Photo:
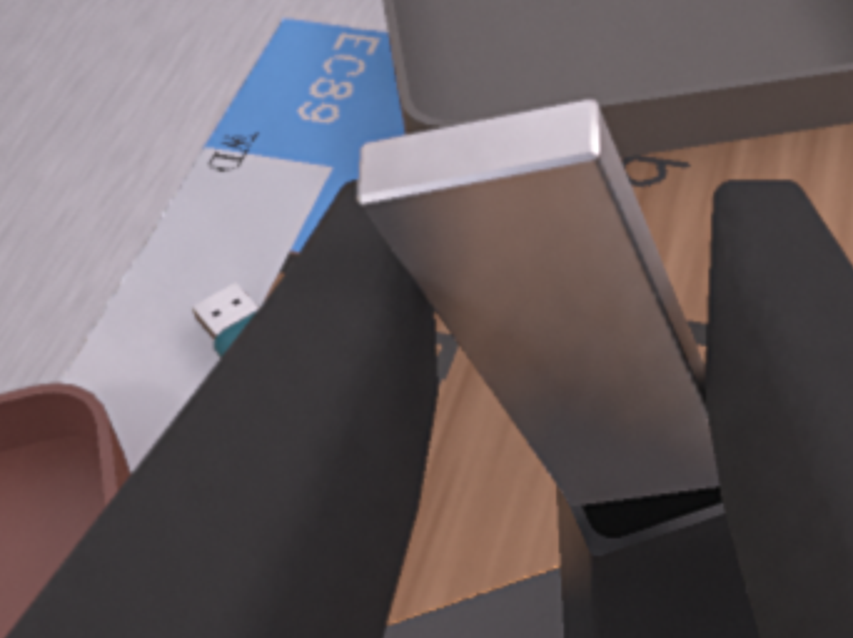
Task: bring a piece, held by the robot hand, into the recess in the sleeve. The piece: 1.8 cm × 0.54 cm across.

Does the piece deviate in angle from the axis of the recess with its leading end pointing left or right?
Right
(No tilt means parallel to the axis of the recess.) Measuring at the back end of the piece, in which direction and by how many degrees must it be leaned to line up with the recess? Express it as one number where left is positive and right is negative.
-13°
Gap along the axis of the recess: 5.8 mm
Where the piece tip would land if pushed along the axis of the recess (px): [651, 503]
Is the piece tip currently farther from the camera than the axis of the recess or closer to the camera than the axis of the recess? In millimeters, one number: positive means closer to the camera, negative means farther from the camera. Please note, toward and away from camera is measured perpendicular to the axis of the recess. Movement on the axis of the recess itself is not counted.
3.6
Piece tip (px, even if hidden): [652, 472]
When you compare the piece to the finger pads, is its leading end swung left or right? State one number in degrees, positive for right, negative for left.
16
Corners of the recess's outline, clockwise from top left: [566, 473], [751, 413], [790, 480], [599, 545]
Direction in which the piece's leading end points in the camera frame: [0.27, 0.53, 0.81]
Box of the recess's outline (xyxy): [566, 413, 790, 545]
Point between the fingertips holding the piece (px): [571, 298]
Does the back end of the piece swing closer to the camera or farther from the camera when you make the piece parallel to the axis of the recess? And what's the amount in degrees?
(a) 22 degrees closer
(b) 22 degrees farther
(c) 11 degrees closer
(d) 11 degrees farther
d
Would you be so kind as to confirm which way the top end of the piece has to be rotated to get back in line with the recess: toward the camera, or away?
Away
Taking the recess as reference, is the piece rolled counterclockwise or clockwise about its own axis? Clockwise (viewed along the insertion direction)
Clockwise
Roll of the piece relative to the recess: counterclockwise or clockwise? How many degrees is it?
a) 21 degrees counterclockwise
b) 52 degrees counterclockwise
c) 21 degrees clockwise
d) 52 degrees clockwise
c
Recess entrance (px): [678, 477]
